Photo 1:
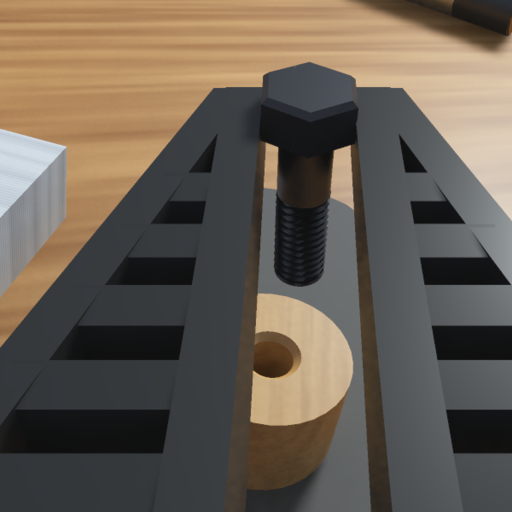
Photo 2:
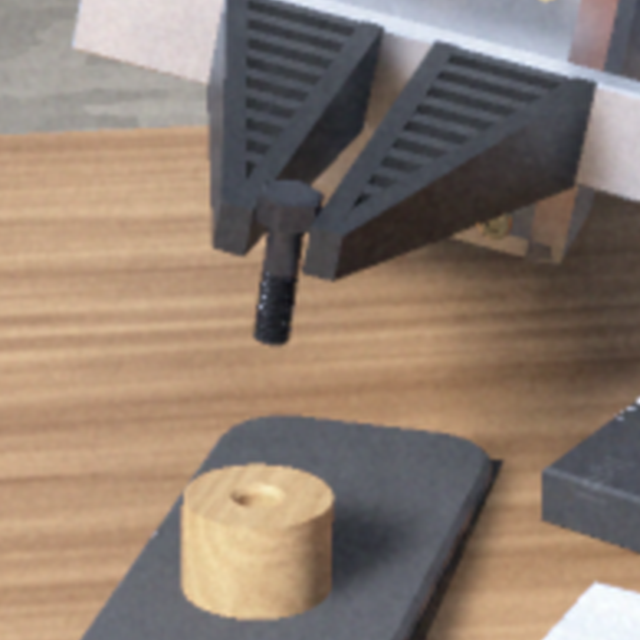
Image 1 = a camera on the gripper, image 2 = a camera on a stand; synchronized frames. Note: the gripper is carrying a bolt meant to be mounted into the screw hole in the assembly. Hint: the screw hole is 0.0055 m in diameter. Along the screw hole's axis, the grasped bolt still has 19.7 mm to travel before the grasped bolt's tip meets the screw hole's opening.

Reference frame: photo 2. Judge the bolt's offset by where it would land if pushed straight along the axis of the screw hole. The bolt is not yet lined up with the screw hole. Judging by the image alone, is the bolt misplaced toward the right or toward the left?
Toward the right
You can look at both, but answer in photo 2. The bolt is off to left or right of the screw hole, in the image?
Right
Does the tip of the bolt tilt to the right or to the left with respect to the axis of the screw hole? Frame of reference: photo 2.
left
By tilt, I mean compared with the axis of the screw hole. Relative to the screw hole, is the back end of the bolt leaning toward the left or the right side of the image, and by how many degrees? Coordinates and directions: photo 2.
Toward the right side, 7 degrees
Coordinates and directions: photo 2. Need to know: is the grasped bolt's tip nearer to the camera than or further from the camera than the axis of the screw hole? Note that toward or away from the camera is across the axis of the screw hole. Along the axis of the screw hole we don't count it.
further
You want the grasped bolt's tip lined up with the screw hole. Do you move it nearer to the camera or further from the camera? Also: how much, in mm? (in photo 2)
nearer, 6 mm
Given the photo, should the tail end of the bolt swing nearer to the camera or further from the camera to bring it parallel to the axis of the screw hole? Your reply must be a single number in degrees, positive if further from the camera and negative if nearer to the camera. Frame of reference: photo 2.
2
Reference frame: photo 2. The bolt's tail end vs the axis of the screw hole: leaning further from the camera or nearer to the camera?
nearer
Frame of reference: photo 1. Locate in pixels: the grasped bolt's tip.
(298, 269)
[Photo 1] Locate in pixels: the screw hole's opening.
(271, 354)
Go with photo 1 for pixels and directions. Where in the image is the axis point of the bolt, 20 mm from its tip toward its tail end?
(309, 94)
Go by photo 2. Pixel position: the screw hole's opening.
(257, 496)
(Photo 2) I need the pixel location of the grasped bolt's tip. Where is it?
(271, 338)
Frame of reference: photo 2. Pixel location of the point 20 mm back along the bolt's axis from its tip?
(290, 197)
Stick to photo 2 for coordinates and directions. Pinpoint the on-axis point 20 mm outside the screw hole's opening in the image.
(259, 353)
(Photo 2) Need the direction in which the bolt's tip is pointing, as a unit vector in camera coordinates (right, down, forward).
[-0.13, 0.95, 0.30]
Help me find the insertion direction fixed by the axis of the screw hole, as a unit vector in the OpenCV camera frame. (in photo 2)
[-0.02, 0.96, 0.27]
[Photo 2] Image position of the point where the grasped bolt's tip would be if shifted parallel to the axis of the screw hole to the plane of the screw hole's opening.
(269, 478)
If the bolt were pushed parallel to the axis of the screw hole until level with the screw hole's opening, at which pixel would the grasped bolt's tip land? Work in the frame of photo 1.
(270, 395)
